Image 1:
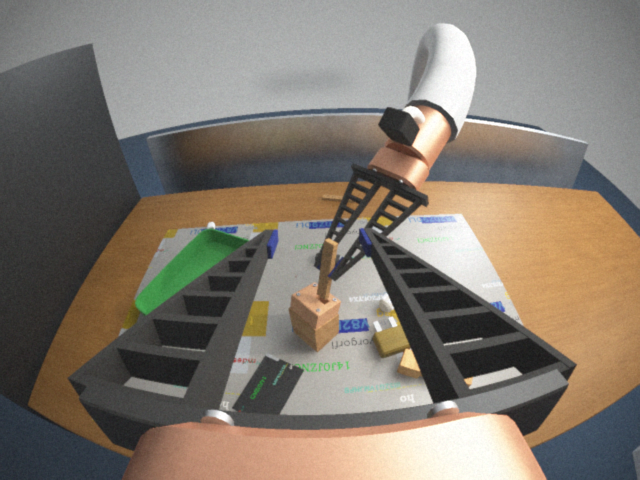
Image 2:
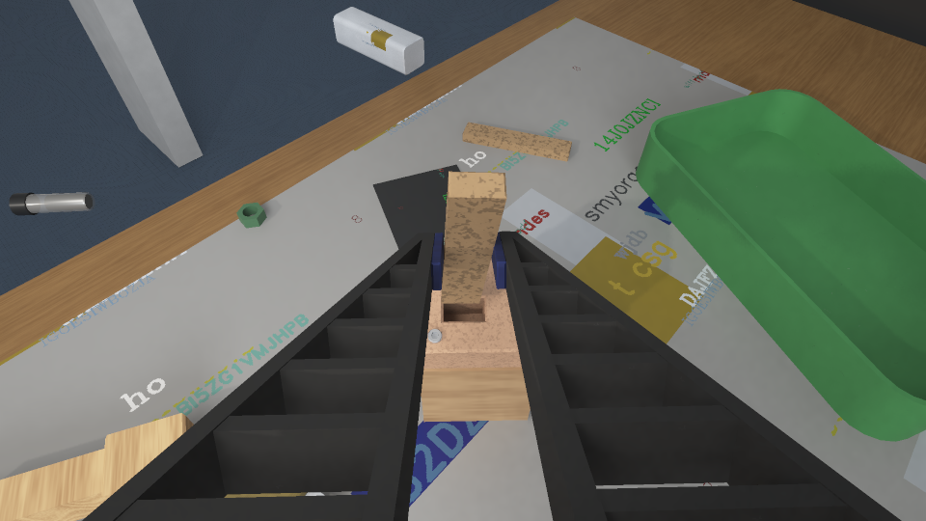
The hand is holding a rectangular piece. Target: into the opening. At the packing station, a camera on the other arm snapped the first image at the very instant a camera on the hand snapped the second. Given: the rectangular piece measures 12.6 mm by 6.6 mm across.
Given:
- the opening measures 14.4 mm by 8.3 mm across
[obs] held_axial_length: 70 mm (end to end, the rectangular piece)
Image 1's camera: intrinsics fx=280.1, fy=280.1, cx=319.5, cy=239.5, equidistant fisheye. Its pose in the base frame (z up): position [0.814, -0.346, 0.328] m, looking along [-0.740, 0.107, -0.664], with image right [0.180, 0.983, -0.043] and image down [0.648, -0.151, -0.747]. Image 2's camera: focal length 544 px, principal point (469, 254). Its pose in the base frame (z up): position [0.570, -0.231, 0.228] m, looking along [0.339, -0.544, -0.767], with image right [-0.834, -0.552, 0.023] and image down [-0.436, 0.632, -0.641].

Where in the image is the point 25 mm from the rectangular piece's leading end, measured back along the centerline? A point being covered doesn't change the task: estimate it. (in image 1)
(325, 278)
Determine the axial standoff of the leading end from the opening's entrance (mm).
7
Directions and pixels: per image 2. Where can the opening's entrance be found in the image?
(464, 309)
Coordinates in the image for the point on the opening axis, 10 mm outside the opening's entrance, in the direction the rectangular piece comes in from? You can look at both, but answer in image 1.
(323, 292)
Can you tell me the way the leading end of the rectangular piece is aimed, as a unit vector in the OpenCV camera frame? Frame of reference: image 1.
[-0.11, 0.87, 0.48]
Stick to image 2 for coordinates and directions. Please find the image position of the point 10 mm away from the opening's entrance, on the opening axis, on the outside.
(464, 298)
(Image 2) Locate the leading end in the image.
(460, 294)
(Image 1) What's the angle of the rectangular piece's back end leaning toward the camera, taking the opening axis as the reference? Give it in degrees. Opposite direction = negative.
-2
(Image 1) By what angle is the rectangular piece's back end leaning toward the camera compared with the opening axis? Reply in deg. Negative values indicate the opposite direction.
-2
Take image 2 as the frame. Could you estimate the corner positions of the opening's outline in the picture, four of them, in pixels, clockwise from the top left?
(443, 297), (484, 297), (485, 320), (443, 320)
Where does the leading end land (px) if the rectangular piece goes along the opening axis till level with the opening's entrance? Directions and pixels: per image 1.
(321, 300)
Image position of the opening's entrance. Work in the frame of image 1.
(322, 299)
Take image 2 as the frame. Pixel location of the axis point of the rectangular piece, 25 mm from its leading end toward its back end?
(464, 265)
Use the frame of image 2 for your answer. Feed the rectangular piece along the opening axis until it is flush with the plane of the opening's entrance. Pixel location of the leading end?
(459, 301)
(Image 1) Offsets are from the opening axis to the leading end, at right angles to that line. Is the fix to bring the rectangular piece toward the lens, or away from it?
Away from the lens, 3 mm.
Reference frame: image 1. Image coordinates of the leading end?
(322, 296)
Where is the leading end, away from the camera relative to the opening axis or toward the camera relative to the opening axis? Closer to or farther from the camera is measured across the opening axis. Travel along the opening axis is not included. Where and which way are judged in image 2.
Away
